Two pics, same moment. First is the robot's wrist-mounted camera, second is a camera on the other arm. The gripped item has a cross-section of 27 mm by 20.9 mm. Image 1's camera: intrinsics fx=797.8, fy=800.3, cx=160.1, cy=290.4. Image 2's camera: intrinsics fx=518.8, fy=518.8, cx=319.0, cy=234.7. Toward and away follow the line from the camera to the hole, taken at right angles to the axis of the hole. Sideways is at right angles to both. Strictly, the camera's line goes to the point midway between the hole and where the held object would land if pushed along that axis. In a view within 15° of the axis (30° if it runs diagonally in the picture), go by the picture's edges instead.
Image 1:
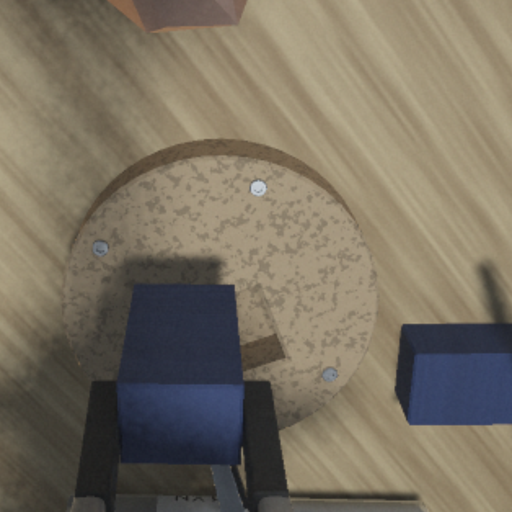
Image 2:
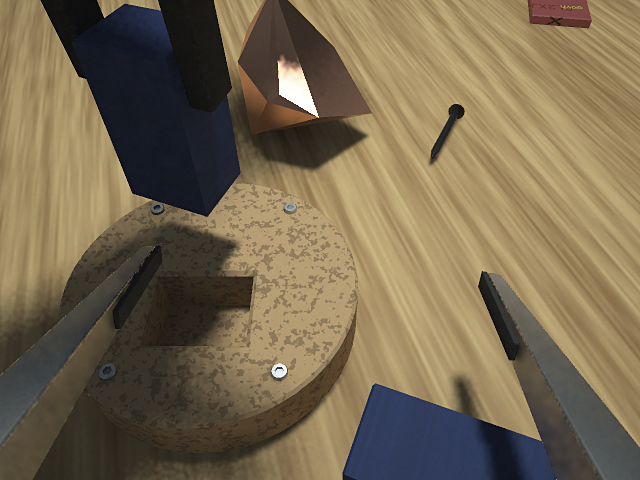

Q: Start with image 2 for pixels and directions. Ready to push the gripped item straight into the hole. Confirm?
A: No. Roll the gripped item 22° counterclockwise, as seen from its tail end. Move the gripped item 8.0 mm left and 25.2 mm towards the camera. Then guide it straight in.
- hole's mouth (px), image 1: [223, 341]
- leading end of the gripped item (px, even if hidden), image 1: [184, 317]
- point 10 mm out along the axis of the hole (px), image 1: [224, 357]
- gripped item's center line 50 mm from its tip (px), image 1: [180, 422]
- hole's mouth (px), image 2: [198, 307]
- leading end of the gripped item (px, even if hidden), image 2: [188, 184]
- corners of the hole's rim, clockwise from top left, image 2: [157, 274], [253, 273], [245, 343], [138, 343]
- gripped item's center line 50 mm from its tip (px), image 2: [145, 35]
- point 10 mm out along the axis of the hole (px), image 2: [192, 289]
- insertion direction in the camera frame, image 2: [0.02, 0.66, 0.75]
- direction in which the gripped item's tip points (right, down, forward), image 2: [0.02, 0.66, 0.75]
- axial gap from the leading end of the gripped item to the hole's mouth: 29.8 mm
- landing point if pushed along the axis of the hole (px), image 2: [205, 245]
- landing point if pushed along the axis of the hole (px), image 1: [186, 273]
